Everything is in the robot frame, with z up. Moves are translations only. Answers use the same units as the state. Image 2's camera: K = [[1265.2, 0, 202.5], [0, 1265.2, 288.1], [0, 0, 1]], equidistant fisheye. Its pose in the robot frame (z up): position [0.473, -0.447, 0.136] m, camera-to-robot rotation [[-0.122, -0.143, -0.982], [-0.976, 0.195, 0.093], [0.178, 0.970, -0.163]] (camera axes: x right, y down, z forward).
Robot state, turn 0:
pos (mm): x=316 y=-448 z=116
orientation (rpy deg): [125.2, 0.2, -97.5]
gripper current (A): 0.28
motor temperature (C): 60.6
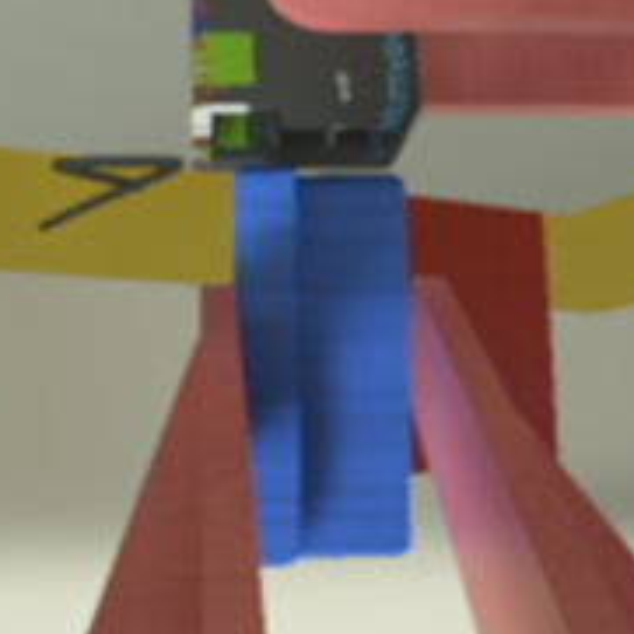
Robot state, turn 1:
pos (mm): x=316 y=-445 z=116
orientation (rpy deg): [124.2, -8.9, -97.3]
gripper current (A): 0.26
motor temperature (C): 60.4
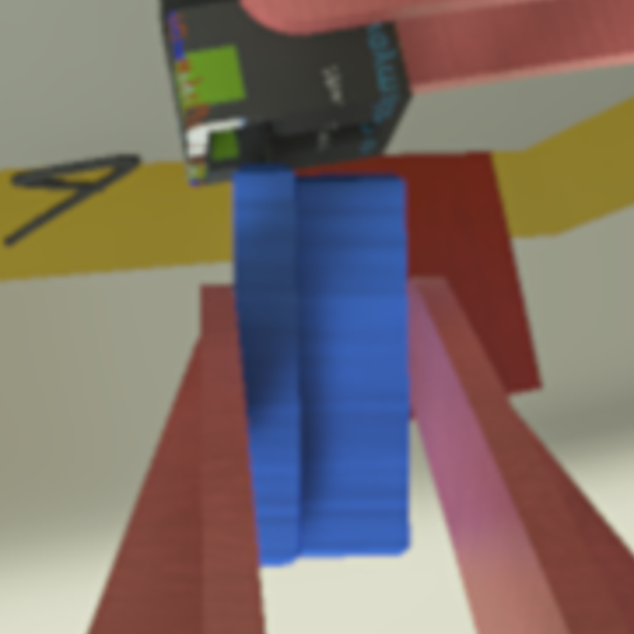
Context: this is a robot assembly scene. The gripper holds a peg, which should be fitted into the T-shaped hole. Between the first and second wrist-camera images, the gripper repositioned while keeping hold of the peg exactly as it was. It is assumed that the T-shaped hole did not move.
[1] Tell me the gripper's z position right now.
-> 116 mm
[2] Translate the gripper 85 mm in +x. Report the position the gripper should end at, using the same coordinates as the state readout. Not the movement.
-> x=401 y=-445 z=116
